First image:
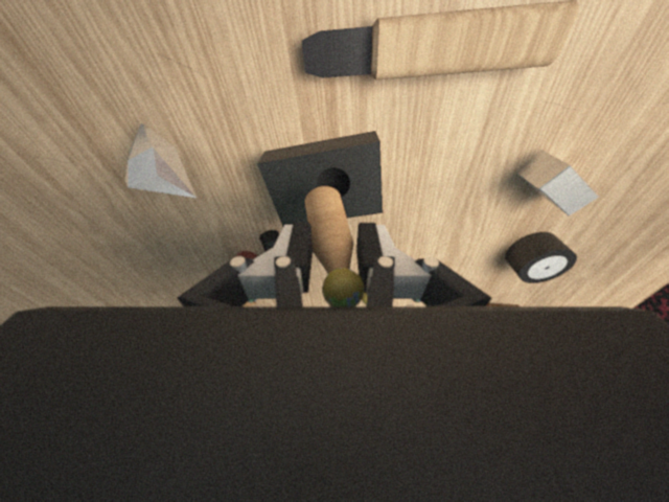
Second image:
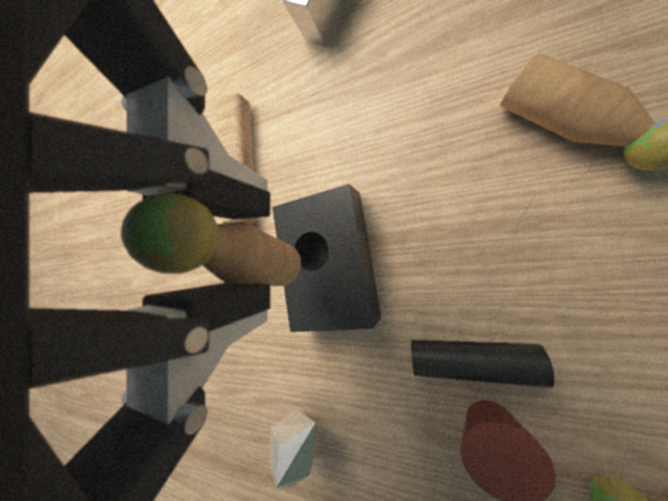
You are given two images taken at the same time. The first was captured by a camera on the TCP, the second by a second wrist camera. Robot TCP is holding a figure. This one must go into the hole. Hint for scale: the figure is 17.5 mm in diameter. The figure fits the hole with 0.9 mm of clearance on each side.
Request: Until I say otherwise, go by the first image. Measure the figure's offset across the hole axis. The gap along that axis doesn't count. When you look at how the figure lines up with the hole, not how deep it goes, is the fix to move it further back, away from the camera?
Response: Yes
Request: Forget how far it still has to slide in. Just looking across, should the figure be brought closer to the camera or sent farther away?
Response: farther away
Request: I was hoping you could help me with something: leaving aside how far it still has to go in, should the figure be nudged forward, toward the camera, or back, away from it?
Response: back
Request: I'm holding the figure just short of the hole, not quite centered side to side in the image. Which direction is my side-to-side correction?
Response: Rightward.
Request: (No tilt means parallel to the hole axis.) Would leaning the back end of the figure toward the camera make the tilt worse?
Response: No
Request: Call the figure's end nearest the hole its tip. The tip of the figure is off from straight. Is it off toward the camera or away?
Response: toward
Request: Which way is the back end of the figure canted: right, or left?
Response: It's canted right.
